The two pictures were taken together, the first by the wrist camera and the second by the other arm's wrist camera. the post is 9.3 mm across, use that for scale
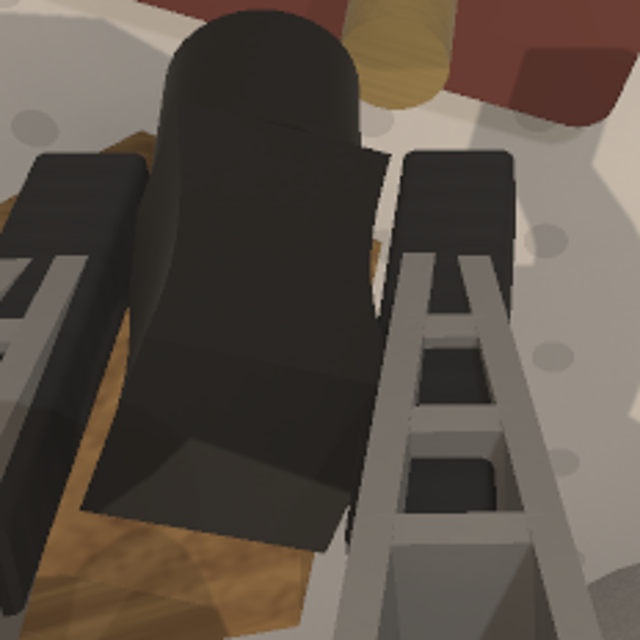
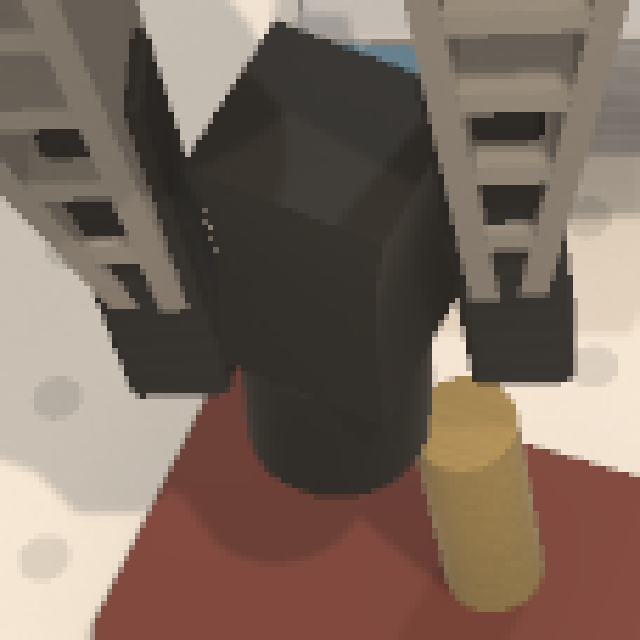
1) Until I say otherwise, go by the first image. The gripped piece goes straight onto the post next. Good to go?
Not yet. Tilt the gripped piece's back end 6.2° left and 3.1° away from the camera, pivoting on its leading end. Move the gripped piece 10 mm right and 3 mm towards the camera. Then push it straight on.
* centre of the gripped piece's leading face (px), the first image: (263, 88)
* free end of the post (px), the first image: (393, 64)
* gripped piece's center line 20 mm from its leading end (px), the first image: (253, 242)
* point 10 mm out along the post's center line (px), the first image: (381, 137)
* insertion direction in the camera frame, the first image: [-0.03, -0.54, 0.84]
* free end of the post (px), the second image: (464, 422)
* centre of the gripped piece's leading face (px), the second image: (338, 419)
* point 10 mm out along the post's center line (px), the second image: (451, 363)
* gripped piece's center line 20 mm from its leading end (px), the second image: (333, 288)
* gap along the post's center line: 2 mm
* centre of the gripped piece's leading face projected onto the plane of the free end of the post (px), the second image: (342, 433)
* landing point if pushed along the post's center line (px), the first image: (267, 71)
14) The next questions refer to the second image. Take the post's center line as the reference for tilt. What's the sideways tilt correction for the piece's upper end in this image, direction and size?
Left, 7.0°
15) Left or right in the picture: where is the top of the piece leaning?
Right
